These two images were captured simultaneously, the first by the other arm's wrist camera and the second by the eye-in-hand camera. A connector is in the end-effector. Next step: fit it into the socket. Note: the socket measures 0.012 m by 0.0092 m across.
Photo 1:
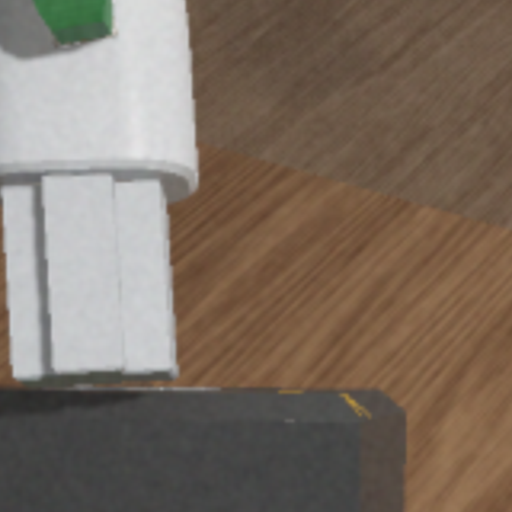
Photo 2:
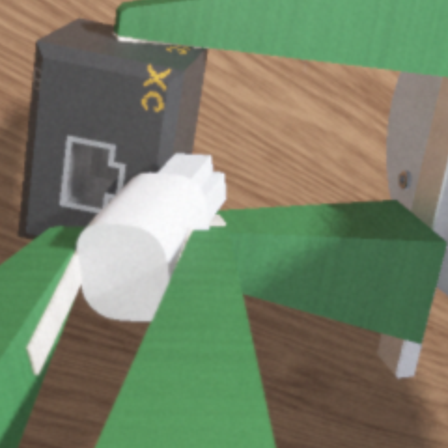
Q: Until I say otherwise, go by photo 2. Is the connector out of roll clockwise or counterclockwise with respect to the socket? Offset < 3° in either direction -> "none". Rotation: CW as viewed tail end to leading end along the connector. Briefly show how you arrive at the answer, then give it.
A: Across its leading end, its midline runs from (172, 182) to (219, 185)
Matched to the socket, that would run from (173, 178) to (219, 189)
So it's rolled about 12° counterclockwise
Answer: Counterclockwise
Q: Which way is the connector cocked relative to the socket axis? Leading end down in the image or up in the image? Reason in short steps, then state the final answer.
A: Leading end at (196, 183)
30 mm back along its center line: (134, 260)
If it were straight, that would be at (158, 248)
The difference has a component of 12.3 px down in the image
At about 6.0 px/mm, that's 12.3 / 6.0 = 2.1 mm
Its tail end leans asin(2.1 / 30) = 4° that way, so its leading end points up in the image
Answer: Up
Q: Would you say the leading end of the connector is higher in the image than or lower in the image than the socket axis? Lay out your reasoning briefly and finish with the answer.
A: Leading end at (196, 183), socket at (87, 175)
Gap along the axis ≈ 1.1 mm
Pushed straight in, it lands at (197, 181)
Its miss has a component of 5.7 px down in the image
Scale that way ≈ 5.13 px/mm
Offset = 5.7 / 5.13 = 1.1 mm
Answer: Lower
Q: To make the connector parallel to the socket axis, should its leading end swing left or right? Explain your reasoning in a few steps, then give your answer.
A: Leading end at (196, 183)
30 mm back along its center line: (134, 260)
If it were straight, that would be at (158, 248)
The difference has a component of 25.3 px left
At about 6.48 px/mm, that's 25.3 / 6.48 = 3.9 mm
Its tail end leans asin(3.9 / 30) = 7° that way, so its leading end points right
Answer: Left
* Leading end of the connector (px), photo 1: (98, 379)
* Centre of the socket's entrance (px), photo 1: (137, 388)
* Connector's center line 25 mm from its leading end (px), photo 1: (79, 65)
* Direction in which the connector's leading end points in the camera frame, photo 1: [0.08, 1.00, -0.06]
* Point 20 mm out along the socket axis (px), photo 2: (50, 215)
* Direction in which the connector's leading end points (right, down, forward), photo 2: [0.14, -0.38, 0.91]
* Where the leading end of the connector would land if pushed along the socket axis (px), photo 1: (98, 393)
